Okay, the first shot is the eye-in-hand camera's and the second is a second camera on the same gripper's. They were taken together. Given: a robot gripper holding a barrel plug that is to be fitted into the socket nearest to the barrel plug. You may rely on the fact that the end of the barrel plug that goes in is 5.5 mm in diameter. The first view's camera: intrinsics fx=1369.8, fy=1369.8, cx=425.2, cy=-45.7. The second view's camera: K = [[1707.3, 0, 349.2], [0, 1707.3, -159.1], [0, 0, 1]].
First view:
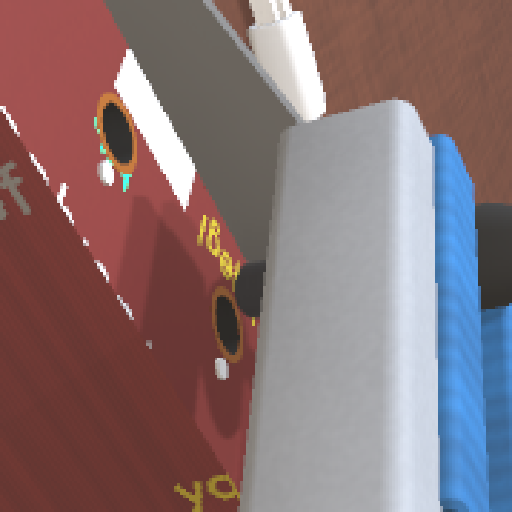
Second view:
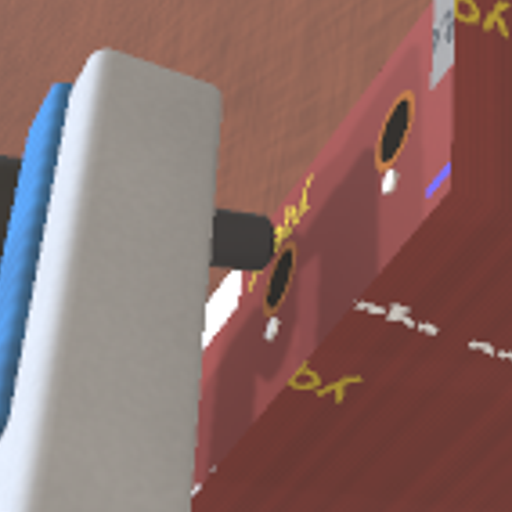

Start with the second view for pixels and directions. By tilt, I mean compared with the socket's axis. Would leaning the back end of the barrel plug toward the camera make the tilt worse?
Yes
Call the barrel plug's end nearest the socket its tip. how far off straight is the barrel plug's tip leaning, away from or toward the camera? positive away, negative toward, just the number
+5.4°
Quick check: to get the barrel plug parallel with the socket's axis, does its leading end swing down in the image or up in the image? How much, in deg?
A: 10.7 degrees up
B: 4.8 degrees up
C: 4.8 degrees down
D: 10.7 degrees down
D
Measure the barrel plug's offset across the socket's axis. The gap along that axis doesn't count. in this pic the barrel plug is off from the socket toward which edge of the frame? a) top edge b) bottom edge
a
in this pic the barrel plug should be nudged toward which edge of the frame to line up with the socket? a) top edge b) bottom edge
b
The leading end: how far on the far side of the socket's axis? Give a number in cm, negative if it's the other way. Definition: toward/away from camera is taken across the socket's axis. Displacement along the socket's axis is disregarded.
0.3
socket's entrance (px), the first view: (227, 324)
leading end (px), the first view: (244, 291)
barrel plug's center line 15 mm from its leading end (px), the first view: (379, 271)
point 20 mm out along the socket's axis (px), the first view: (421, 273)
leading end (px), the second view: (268, 244)
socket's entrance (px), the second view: (280, 278)
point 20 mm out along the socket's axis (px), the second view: (83, 210)
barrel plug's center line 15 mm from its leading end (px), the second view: (120, 224)
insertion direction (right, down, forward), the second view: [0.90, 0.37, 0.23]
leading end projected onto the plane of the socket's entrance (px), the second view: (282, 249)
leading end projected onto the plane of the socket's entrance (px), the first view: (230, 295)
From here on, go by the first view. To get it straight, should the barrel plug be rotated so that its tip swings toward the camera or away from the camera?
Toward the camera
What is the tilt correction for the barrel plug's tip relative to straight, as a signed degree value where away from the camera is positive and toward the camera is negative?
-10.5°
